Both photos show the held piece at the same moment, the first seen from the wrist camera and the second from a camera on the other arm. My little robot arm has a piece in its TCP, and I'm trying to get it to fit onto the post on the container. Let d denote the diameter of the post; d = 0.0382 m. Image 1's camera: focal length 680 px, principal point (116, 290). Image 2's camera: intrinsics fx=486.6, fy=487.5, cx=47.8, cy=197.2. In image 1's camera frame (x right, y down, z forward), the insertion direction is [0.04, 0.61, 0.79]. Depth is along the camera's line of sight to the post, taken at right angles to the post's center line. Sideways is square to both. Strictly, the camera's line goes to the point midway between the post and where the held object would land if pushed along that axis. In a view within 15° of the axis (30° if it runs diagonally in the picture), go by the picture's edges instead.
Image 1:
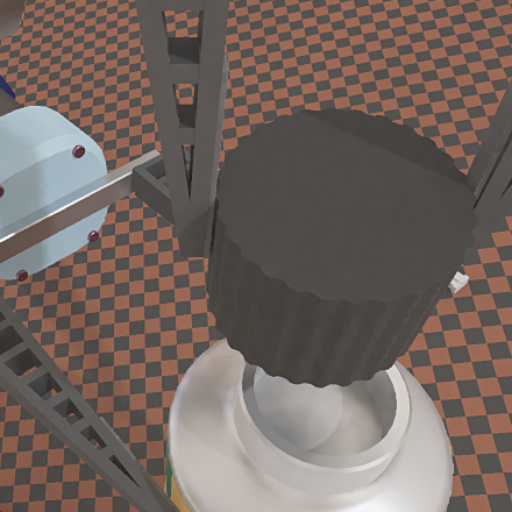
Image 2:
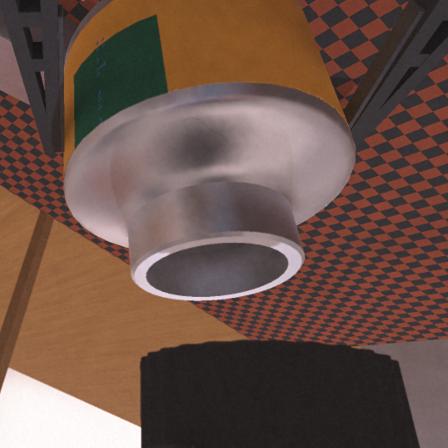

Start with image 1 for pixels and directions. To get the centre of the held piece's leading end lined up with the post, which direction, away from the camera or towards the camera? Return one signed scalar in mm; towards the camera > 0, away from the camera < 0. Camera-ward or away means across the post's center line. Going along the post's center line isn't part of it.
6.8

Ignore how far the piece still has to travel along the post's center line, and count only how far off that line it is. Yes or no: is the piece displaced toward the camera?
No

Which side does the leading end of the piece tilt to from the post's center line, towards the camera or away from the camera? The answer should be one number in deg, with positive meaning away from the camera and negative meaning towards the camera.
5

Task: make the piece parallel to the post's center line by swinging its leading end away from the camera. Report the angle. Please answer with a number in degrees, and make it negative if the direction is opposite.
-5
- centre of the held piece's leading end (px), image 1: (311, 292)
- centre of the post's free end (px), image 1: (324, 391)
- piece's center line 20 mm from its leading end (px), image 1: (330, 232)
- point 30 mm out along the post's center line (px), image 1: (355, 312)
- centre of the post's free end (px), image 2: (214, 273)
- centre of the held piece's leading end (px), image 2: (258, 366)
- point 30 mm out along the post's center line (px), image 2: (239, 414)
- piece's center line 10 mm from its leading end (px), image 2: (265, 426)
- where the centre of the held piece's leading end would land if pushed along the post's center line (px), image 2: (235, 251)
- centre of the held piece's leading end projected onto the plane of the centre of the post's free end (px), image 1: (292, 353)
